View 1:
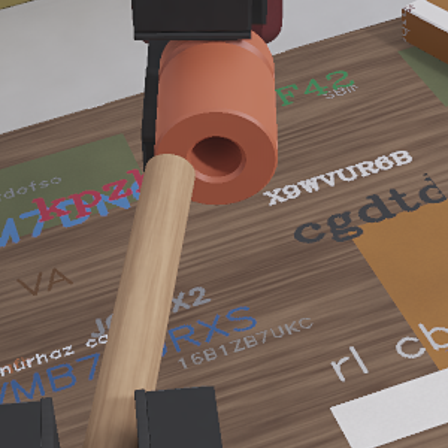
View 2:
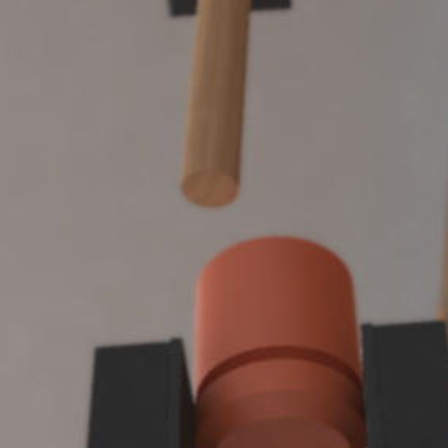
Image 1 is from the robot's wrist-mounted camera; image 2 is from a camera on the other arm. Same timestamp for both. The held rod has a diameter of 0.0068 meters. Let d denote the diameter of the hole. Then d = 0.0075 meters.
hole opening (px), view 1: (216, 159)
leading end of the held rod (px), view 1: (170, 172)
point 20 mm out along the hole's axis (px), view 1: (215, 255)
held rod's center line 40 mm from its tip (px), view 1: (120, 413)
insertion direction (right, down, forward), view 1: [0.00, -0.73, 0.68]
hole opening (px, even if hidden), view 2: (275, 289)
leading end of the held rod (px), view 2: (210, 189)
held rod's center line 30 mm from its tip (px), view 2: (223, 14)
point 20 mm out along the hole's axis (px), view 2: (270, 172)
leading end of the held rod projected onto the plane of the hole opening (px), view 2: (209, 256)
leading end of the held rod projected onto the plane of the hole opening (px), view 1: (172, 121)

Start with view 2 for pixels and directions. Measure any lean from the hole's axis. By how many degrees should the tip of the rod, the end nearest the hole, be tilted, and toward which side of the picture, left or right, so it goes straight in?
3° to the right

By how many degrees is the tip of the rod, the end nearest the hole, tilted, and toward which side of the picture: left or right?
3° to the left

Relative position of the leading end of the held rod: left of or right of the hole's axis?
left

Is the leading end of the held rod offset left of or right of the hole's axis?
left

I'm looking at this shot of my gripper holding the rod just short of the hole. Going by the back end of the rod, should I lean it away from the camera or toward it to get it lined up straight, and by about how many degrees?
Away from the camera, 7°

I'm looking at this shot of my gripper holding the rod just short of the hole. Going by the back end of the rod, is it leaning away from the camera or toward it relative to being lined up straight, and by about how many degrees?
Toward the camera, 7°

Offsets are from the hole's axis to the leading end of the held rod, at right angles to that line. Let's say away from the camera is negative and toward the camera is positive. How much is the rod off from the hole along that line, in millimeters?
+5.5 mm

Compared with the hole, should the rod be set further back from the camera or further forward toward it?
Further back
